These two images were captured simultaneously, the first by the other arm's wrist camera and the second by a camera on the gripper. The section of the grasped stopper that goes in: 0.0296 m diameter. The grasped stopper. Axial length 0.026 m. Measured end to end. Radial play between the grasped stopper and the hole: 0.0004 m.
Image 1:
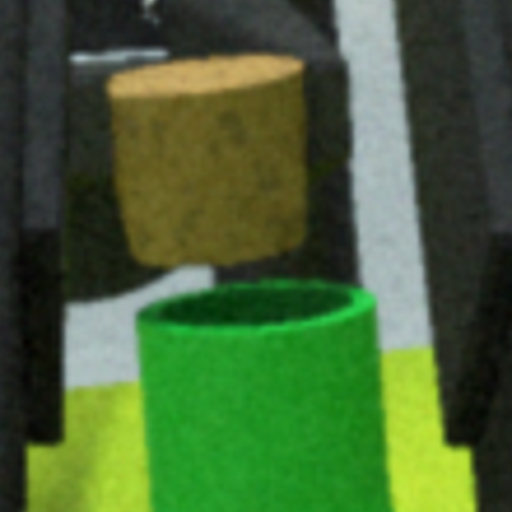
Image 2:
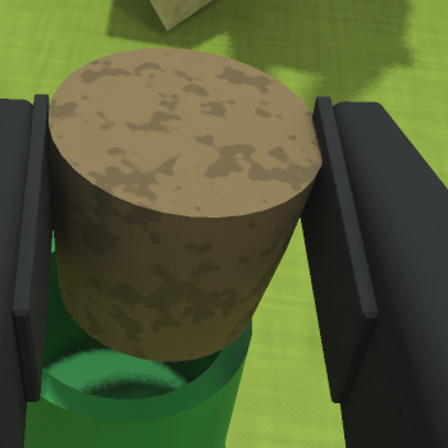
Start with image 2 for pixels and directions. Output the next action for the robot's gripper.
Swing the grasped stopper's upper end 3 degrees to the left and 3 degrees toward the viewer, pivoting on its leading end. Move the grasped stopper 4.4 mm to the left and 2.7 mm away from the viewer. Then slide it straight in.
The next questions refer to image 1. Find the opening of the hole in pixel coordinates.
[255, 306]
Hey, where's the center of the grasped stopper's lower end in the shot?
[218, 244]
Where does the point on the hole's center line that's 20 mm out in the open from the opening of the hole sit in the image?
[244, 177]
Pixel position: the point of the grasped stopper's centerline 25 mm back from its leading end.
[200, 84]
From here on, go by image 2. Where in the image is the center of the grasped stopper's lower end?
[158, 283]
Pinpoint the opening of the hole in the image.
[123, 309]
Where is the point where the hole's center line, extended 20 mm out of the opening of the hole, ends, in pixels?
[131, 210]
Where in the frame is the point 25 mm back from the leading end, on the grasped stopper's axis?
[185, 133]
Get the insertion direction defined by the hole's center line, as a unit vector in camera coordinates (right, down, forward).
[-0.05, 0.69, 0.72]
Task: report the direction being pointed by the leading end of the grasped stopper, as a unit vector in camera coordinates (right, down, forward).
[-0.10, 0.72, 0.68]
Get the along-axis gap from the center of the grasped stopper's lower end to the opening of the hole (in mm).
9.6 mm
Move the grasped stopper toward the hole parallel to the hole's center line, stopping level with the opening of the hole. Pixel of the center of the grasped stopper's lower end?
[152, 327]
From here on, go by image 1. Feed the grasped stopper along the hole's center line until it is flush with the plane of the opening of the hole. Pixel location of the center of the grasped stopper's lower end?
[223, 306]
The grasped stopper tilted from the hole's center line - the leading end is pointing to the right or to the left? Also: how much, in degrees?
right, 2 degrees
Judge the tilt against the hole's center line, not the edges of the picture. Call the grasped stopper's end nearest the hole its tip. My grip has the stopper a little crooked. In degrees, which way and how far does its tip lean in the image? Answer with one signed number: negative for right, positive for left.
-2°
